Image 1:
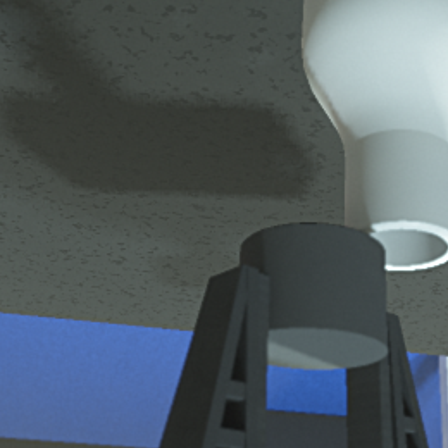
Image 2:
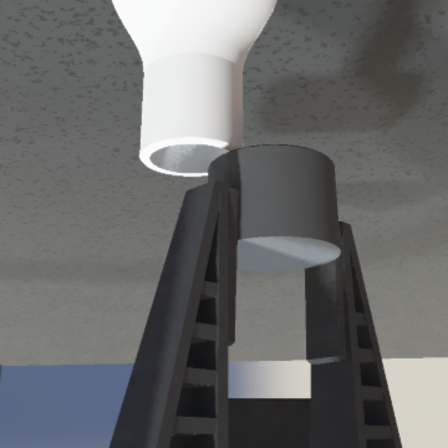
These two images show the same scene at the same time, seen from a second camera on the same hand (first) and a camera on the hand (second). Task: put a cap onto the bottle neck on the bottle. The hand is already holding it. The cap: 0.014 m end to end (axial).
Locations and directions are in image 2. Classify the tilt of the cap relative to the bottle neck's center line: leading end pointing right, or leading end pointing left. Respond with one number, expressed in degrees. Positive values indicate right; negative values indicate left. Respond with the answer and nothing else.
1
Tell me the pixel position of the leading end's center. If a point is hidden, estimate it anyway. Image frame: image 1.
[312, 251]
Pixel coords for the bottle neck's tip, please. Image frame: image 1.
[401, 248]
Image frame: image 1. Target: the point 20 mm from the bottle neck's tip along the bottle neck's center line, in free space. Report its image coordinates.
[404, 388]
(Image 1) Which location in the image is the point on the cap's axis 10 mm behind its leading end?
[311, 319]
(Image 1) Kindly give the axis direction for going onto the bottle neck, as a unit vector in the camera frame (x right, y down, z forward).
[0.04, -0.87, 0.49]
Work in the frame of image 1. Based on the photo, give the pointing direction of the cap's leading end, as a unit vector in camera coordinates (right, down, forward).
[0.03, -0.89, 0.46]
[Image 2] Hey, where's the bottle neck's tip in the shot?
[192, 159]
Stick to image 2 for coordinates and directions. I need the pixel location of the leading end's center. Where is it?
[271, 168]
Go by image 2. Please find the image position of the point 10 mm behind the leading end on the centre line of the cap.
[272, 228]
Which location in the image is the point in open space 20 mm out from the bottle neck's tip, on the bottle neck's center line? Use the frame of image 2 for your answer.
[190, 285]
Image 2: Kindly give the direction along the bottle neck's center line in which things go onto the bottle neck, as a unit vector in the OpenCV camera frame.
[-0.04, -0.90, 0.43]
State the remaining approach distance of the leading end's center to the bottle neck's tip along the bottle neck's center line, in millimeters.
1.5 mm
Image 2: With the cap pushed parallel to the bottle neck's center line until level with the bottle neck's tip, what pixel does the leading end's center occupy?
[271, 160]
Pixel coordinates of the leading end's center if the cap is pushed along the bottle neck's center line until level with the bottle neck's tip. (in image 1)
[313, 241]
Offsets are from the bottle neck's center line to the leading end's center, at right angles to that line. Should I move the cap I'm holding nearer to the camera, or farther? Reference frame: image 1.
I should move it farther.
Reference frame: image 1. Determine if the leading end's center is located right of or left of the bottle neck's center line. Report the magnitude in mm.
left, 12.6 mm
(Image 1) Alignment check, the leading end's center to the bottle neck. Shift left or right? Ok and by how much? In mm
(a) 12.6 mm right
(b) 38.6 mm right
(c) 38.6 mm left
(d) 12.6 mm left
a
